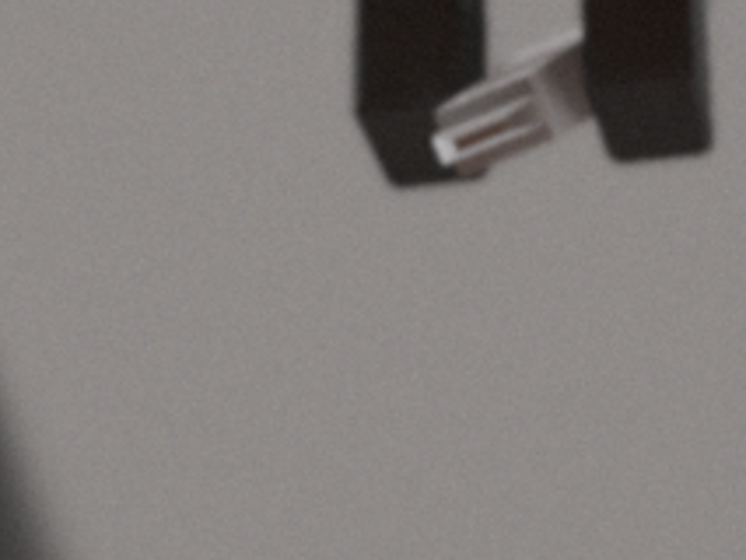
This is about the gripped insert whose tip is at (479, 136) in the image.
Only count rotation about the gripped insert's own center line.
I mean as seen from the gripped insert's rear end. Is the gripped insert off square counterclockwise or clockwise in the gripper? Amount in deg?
Clockwise, 16 deg
